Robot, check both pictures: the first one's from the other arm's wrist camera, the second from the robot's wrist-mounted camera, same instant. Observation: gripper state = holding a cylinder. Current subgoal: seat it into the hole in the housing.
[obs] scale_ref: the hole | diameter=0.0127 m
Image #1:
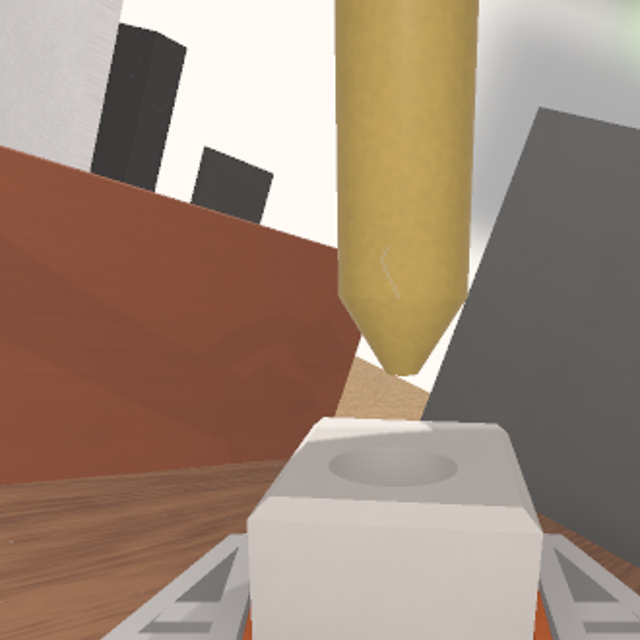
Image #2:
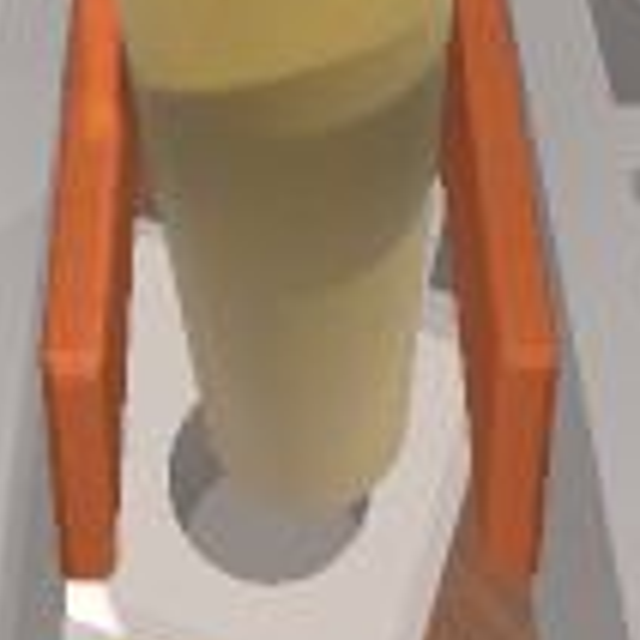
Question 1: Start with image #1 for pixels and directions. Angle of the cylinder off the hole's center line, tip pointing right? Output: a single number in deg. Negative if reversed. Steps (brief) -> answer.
Tip at (402, 373)
20 mm back along its center line: (405, 131)
If it were straight, that would be at (408, 130)
The difference has a component of 3.6 px left
At about 12.18 px/mm, that's 3.6 / 12.18 = 0.3 mm
Its tail end leans asin(0.3 / 20) = 1° that way, so its tip points right
Answer: 1
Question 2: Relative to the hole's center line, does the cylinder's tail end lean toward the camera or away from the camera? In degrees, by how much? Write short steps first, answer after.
Tip at (402, 373)
20 mm back along its center line: (405, 131)
If it were straight, that would be at (408, 130)
The difference has a component of 0.8 px away from the camera
At about 1.93 px/mm, that's 0.8 / 1.93 = 0.4 mm
Its tail end leans asin(0.4 / 20) = 1° that way, so its tip points toward the camera
Answer: Away, 1°
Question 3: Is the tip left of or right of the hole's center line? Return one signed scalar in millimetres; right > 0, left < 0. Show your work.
Tip at (402, 373), hole at (393, 465)
Gap along the axis ≈ 9.4 mm
Pushed straight in, it lands at (399, 472)
Its miss has a component of 6.5 px right
Scale that way ≈ 10.39 px/mm
Offset = 6.5 / 10.39 = 0.6 mm
Answer: 0.6
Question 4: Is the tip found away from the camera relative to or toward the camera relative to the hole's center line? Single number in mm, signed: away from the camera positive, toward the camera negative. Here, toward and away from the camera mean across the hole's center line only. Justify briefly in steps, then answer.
Image #1: tip at (402, 373), hole at (393, 465)
Image #2: tip at (307, 436), hole at (270, 474)
Let g be the gap along the axis, d the offset away from image #1's camera, and s the offset to the right in image #1
s ≈ 0.6 mm
In image #1 it looks 8.3 mm out along the axis: 0.95 g + 0.3 d = 8.3
In image #2 it looks 2.2 mm across the axis (right is positive): -0.96 d + 0.28 s = 2.2
Solving: g = 9.4 mm, d = -2.1 mm
Answer: -2.1
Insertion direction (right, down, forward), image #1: [-0.02, 0.95, 0.30]
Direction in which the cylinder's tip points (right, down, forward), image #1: [-0.01, 0.96, 0.28]
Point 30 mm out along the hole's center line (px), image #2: (269, 332)
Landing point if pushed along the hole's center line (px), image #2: (305, 474)
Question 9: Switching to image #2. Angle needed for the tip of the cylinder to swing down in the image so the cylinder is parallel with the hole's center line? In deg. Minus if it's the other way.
0
